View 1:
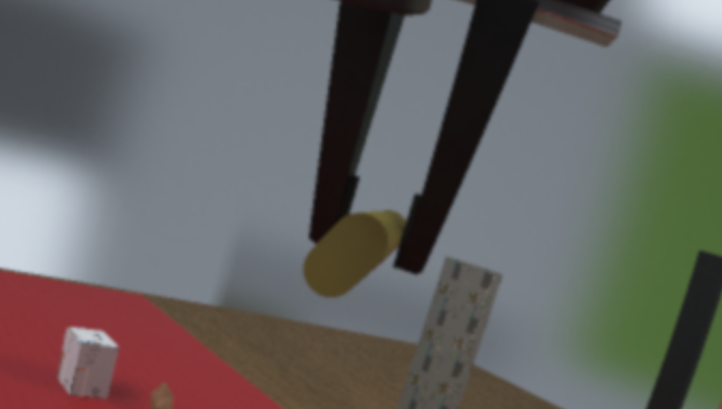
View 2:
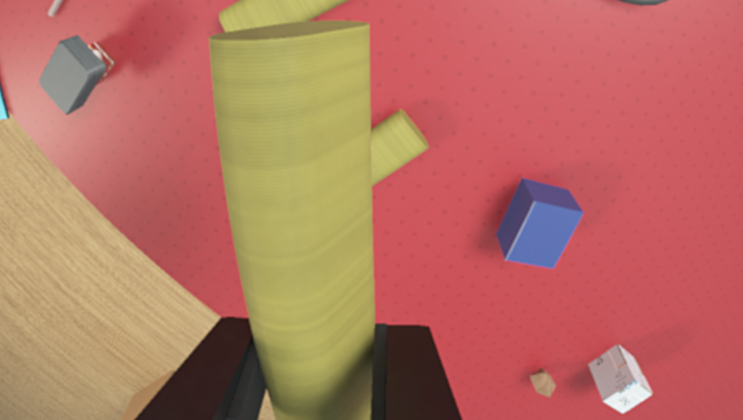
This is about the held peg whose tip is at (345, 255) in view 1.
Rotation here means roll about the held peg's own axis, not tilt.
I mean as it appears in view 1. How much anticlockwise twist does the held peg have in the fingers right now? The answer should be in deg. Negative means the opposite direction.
-28
